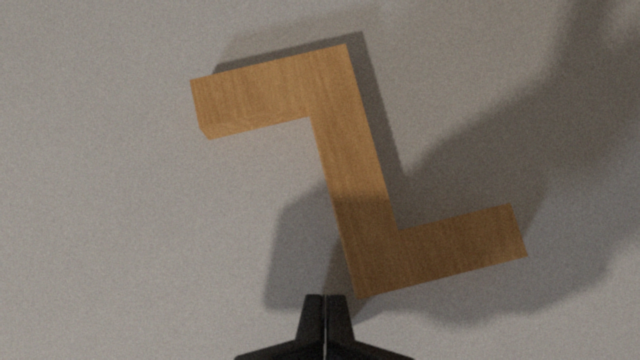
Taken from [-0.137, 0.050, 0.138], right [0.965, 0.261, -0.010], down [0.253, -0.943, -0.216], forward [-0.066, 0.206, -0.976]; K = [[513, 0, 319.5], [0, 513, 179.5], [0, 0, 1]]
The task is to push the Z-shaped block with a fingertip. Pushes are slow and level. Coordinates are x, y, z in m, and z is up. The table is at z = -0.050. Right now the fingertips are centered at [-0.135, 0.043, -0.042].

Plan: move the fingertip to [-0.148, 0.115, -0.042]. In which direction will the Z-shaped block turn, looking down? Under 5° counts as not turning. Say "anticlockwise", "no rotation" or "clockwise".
no rotation

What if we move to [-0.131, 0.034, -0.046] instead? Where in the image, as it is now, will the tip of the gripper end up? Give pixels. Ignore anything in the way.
[330, 344]

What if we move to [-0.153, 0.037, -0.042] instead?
[271, 319]

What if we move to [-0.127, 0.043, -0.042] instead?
[350, 323]

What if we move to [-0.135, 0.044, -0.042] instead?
[326, 313]
